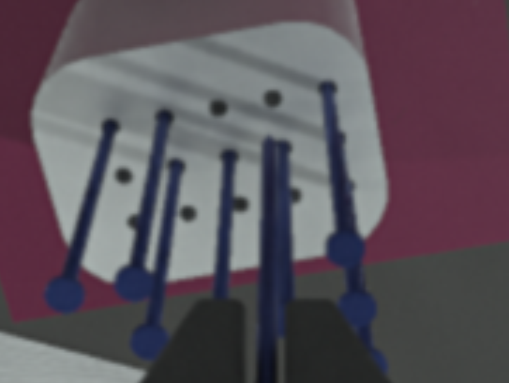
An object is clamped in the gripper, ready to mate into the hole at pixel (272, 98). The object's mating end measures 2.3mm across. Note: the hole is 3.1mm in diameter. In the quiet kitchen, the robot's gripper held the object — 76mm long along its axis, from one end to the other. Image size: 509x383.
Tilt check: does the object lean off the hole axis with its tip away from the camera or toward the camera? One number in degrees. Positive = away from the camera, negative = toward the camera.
0

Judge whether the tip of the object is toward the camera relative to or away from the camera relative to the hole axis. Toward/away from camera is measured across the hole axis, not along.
toward

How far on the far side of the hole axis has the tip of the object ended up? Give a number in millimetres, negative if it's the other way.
-3.3
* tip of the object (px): (269, 135)
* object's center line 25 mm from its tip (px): (268, 219)
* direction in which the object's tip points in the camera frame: [0.01, -0.42, 0.91]
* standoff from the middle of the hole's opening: 20.8 mm
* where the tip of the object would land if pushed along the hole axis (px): (269, 78)
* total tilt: 1°
